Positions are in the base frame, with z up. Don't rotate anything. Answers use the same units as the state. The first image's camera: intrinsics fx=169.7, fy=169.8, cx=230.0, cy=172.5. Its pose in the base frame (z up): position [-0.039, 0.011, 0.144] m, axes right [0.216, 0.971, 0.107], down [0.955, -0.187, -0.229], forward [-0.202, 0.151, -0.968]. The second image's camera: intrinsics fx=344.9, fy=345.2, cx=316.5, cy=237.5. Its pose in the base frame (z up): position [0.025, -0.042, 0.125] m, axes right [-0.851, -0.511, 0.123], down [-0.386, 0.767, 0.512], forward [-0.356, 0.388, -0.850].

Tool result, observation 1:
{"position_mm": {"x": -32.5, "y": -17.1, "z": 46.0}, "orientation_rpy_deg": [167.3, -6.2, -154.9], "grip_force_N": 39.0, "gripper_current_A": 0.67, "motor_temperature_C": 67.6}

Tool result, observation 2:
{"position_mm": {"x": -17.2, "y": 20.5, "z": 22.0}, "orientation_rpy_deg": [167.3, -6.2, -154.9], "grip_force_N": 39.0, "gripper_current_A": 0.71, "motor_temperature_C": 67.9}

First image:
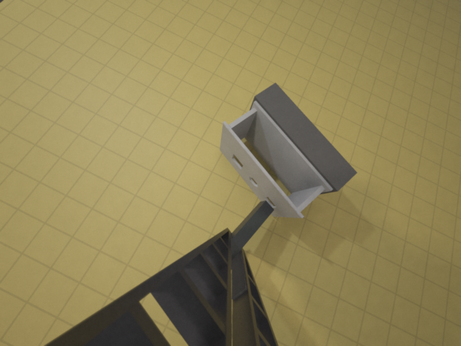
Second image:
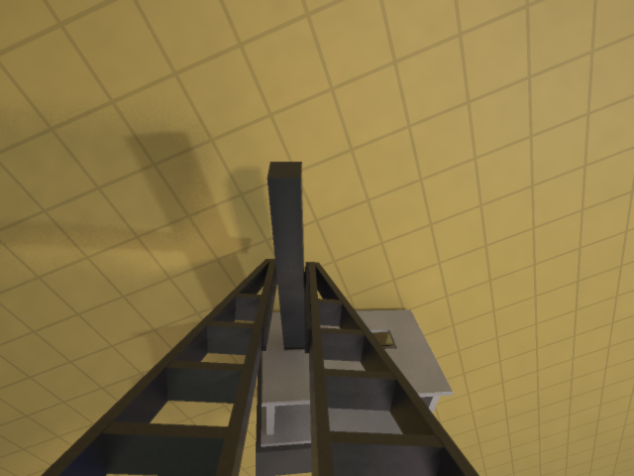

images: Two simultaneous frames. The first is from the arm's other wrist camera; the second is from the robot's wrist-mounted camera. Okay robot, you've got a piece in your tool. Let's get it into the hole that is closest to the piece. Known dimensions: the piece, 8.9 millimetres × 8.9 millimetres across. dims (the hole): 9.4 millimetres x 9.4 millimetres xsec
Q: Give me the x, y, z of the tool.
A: {"x": -17.2, "y": 20.5, "z": 22.0}
